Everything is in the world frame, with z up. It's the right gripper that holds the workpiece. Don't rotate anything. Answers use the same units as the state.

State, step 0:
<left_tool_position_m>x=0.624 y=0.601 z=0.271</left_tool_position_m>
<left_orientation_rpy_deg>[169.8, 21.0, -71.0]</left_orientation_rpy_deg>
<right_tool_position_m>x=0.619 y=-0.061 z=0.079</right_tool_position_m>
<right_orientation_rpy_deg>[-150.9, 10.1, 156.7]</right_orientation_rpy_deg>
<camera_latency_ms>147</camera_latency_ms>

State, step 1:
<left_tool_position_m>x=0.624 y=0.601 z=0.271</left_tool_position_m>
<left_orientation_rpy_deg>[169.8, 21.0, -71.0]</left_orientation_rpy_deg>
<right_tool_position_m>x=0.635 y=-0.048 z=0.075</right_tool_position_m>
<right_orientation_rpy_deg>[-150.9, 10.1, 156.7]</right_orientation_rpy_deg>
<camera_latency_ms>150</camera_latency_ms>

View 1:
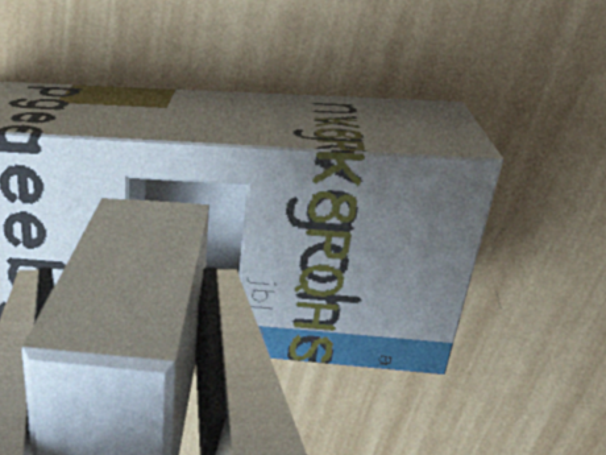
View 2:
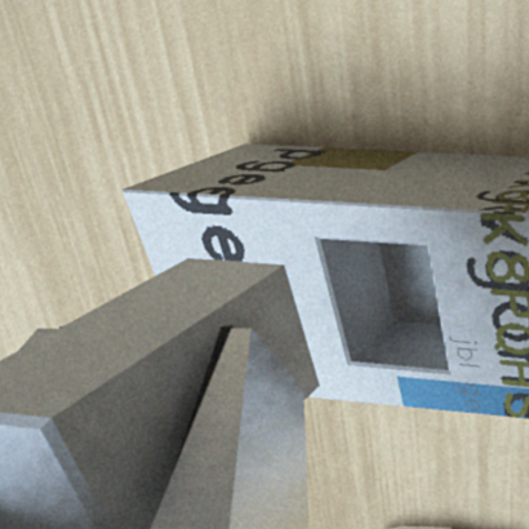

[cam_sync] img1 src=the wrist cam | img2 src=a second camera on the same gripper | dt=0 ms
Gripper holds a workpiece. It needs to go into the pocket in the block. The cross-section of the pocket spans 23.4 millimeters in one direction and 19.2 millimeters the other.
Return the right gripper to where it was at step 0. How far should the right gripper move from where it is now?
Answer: x=-0.016 y=-0.013 z=0.004

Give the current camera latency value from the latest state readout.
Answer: 150 ms

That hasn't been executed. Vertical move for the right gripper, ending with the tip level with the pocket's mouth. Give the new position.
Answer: x=0.635 y=-0.048 z=0.046
